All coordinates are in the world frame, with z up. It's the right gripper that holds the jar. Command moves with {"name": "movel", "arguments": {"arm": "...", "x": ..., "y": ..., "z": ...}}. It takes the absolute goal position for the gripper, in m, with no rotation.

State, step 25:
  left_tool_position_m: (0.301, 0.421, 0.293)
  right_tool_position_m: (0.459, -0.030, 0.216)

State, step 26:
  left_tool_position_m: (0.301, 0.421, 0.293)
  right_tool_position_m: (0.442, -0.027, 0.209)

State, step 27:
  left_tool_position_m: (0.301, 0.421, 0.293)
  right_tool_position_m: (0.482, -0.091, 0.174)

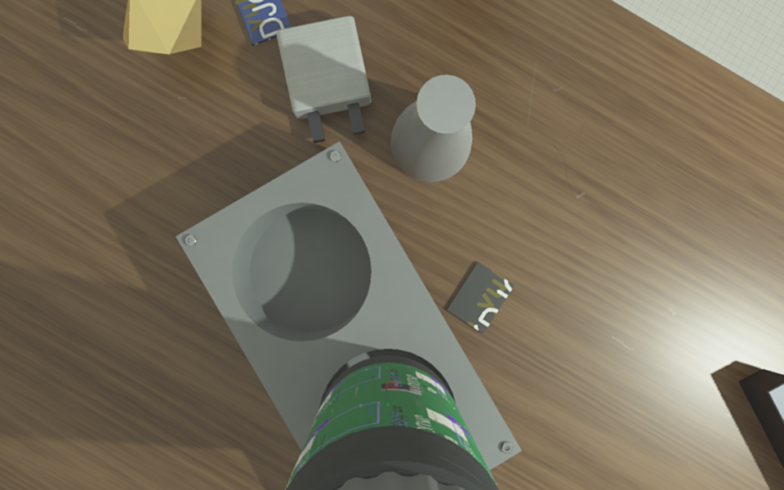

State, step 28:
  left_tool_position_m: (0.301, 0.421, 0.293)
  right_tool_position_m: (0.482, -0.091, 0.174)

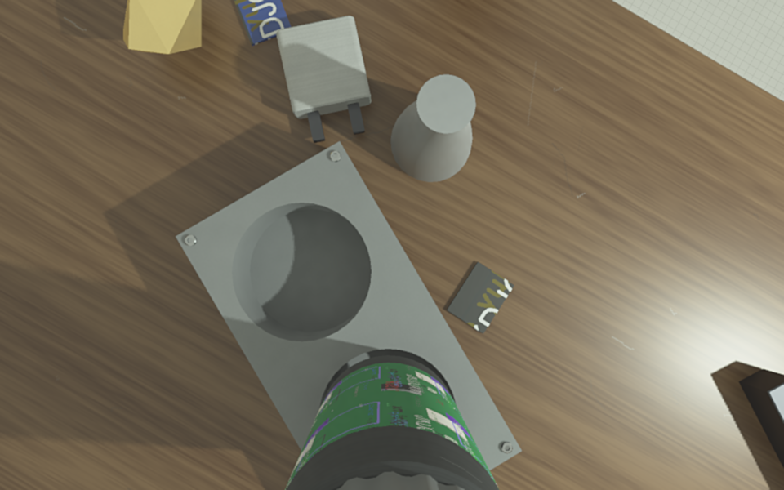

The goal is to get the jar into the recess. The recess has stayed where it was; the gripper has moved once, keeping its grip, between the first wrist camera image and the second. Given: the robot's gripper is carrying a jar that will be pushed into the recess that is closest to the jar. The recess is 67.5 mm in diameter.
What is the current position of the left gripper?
(0.301, 0.421, 0.293)
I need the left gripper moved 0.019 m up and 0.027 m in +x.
{"name": "movel", "arguments": {"arm": "left", "x": 0.328, "y": 0.421, "z": 0.312}}
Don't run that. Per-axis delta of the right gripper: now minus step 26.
(0.040, -0.064, -0.035)
